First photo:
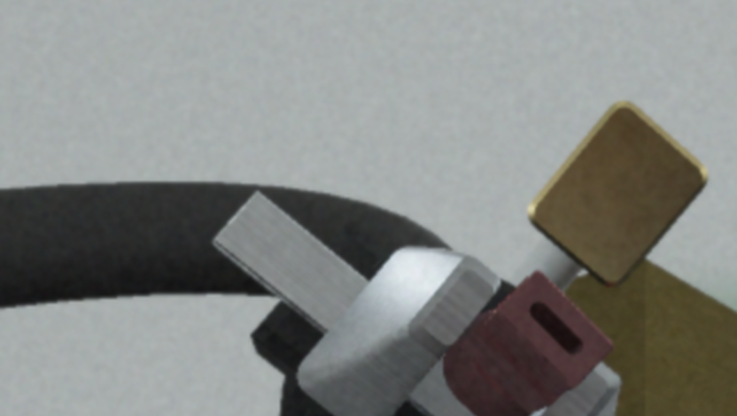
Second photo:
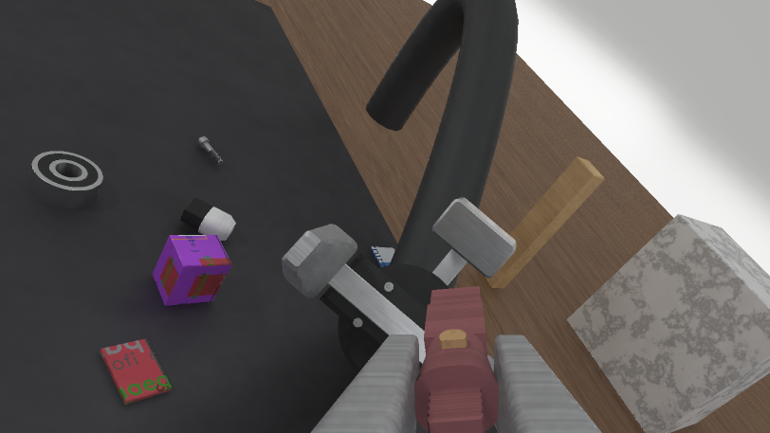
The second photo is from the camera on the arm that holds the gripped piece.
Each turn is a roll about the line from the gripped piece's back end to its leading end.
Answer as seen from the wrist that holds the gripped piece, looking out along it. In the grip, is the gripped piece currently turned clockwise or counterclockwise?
counterclockwise
